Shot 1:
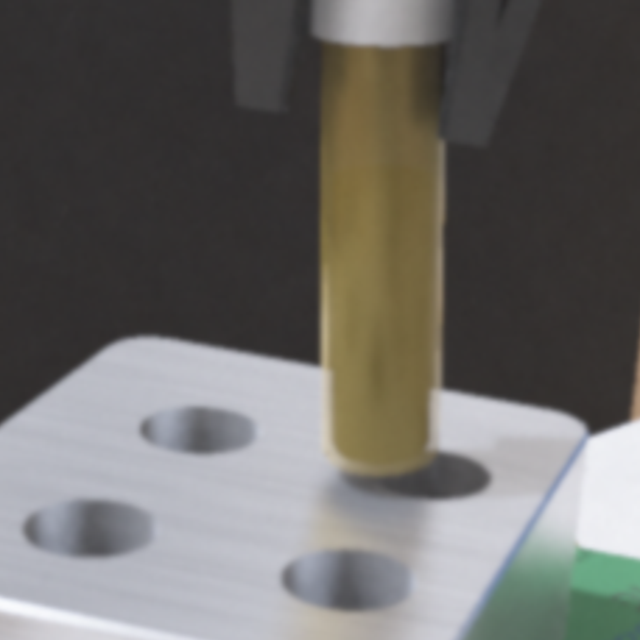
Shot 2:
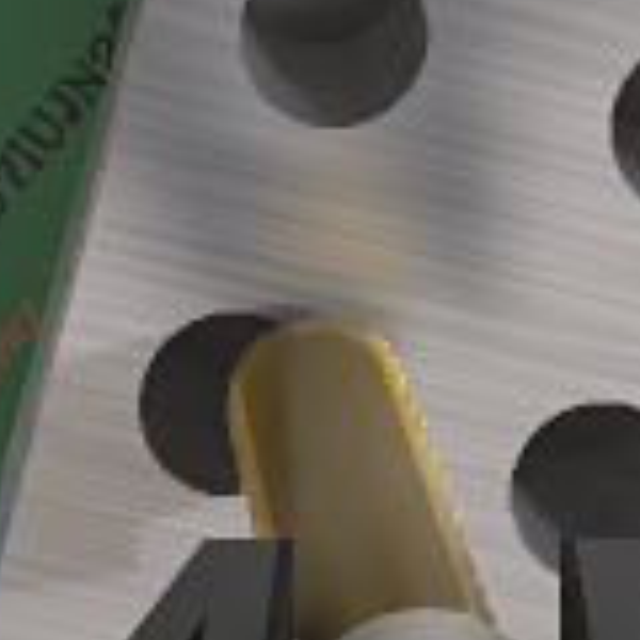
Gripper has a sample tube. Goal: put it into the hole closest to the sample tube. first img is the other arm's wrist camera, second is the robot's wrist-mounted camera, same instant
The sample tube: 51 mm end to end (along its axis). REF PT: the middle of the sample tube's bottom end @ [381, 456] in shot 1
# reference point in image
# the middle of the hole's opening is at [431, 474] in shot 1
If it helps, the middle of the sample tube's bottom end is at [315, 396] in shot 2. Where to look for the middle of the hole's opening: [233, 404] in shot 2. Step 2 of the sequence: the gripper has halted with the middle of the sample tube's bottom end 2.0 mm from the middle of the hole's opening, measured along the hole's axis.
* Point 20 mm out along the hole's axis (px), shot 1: [450, 285]
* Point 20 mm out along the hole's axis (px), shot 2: [237, 528]
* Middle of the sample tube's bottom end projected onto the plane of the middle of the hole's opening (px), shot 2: [314, 385]
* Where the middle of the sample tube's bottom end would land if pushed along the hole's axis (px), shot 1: [379, 475]

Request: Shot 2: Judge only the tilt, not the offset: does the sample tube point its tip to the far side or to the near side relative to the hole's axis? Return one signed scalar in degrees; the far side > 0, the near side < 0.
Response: -4

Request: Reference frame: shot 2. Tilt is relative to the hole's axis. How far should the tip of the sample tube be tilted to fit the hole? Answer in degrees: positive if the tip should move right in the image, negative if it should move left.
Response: +4°

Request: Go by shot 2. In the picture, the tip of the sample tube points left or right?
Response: left
